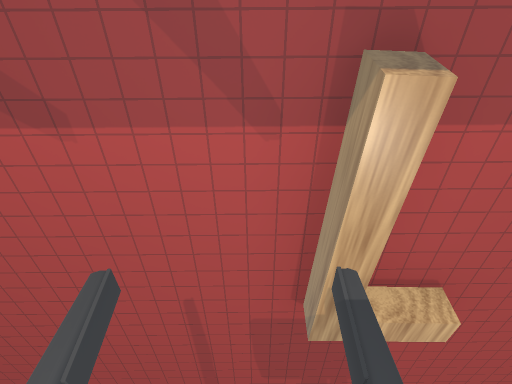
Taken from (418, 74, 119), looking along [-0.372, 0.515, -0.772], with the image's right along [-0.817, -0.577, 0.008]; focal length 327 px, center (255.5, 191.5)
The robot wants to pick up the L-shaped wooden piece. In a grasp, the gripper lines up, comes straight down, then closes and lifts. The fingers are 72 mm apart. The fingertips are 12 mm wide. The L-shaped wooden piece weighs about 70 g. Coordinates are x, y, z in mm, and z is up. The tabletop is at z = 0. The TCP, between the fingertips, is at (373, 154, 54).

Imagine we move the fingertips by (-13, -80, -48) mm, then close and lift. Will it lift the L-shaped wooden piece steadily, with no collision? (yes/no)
yes

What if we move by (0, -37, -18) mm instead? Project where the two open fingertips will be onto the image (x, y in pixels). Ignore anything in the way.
(176, 173) and (404, 171)

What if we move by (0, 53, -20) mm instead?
(89, 300) and (245, 298)

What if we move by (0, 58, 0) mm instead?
(67, 347) and (237, 346)
